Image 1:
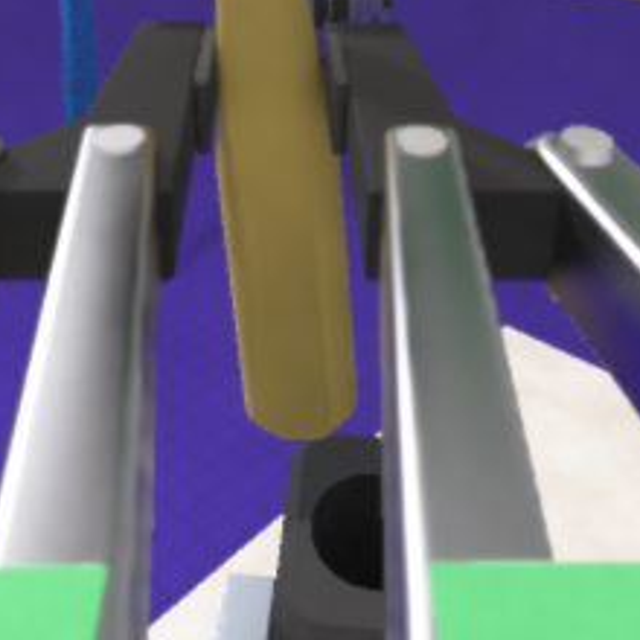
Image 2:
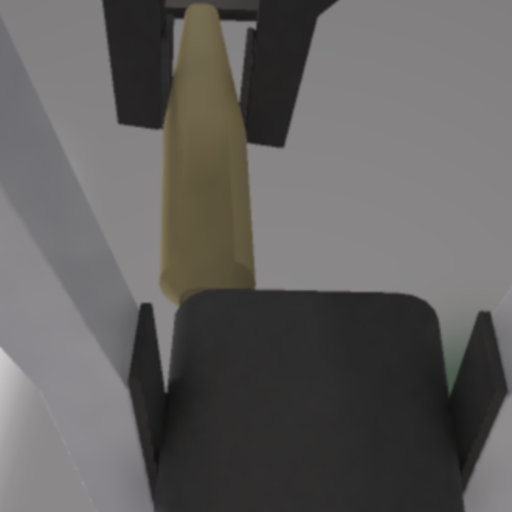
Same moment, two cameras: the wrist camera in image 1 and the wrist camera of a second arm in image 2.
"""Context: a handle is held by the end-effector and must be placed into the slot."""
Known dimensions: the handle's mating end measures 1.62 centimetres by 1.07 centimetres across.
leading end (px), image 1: [303, 421]
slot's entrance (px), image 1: [392, 529]
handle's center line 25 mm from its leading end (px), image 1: [289, 276]
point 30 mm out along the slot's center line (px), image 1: [397, 359]
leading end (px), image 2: [208, 302]
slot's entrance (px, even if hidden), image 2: [288, 360]
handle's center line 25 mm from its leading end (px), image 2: [205, 199]
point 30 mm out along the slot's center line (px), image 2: [288, 225]
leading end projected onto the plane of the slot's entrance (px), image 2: [202, 373]
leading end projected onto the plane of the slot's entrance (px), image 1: [303, 501]
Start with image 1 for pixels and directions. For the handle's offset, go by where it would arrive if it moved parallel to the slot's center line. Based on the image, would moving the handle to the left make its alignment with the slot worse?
Yes
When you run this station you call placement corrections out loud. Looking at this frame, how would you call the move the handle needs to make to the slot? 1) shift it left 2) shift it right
2
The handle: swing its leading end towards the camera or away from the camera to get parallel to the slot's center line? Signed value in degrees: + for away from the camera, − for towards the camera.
-0.9
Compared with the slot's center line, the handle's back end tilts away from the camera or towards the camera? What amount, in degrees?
0.9° towards
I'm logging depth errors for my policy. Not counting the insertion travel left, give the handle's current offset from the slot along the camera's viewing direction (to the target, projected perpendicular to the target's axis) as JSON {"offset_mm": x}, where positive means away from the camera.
{"offset_mm": 4}
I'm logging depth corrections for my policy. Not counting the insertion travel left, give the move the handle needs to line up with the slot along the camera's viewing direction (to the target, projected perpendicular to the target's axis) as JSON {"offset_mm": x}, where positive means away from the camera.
{"offset_mm": -4}
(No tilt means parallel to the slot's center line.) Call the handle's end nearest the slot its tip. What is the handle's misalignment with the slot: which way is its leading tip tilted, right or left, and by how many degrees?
Right, 4.2 degrees
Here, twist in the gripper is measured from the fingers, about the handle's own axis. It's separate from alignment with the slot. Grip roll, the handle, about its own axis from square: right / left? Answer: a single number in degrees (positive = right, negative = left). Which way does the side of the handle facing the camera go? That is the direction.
-4.4
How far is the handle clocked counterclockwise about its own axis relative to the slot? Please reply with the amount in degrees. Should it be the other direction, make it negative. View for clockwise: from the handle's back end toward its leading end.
2.4
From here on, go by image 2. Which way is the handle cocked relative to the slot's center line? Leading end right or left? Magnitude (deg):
4.2° right
